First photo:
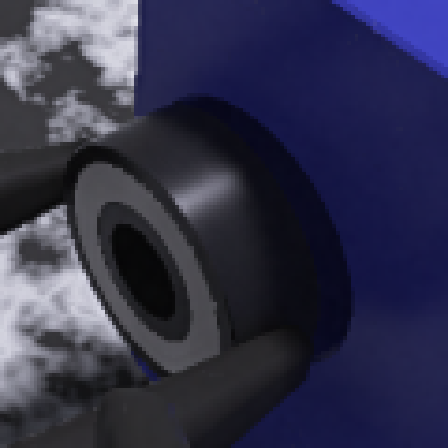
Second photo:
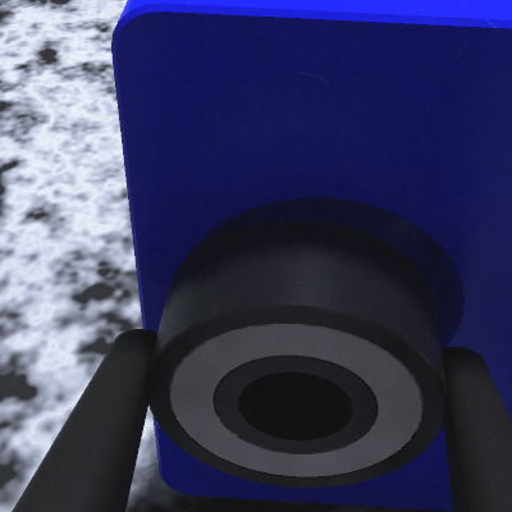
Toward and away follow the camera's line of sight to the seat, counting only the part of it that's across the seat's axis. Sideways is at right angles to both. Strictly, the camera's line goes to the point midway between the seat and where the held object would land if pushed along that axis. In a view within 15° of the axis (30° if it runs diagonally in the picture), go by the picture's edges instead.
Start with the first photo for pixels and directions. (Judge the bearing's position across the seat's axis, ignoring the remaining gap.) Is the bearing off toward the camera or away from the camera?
away from the camera

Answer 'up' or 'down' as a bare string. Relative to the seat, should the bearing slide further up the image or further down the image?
down
